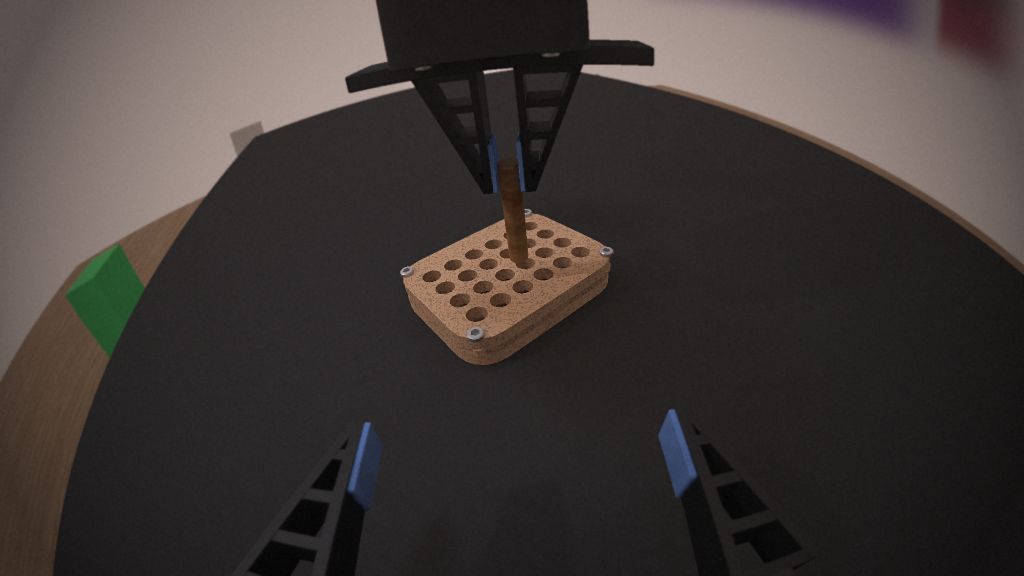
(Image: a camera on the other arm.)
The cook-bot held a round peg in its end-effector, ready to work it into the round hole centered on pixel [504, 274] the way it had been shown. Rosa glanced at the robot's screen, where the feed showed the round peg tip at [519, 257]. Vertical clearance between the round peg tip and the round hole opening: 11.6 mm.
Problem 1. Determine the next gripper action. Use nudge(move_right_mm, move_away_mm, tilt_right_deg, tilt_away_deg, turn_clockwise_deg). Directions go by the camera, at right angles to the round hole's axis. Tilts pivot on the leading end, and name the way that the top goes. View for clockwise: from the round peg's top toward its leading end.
nudge(-7.1, 4.2, 1, 10, 0)

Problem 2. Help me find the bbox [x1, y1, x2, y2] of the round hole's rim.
[494, 268, 514, 280]

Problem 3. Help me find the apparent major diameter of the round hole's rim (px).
20 px

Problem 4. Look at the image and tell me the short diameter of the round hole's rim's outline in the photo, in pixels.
12 px

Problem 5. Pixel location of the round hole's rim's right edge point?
[514, 273]

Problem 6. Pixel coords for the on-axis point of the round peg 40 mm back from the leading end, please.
[510, 178]

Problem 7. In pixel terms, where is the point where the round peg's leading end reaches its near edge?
[519, 263]

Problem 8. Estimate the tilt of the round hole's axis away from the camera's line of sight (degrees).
54 deg

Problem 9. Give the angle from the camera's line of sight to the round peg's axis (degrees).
46 deg

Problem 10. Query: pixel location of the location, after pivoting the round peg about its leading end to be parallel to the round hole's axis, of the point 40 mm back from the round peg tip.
[510, 170]

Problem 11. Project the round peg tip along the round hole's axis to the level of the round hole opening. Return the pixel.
[521, 278]

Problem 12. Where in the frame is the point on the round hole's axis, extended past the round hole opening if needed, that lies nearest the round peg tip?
[502, 253]
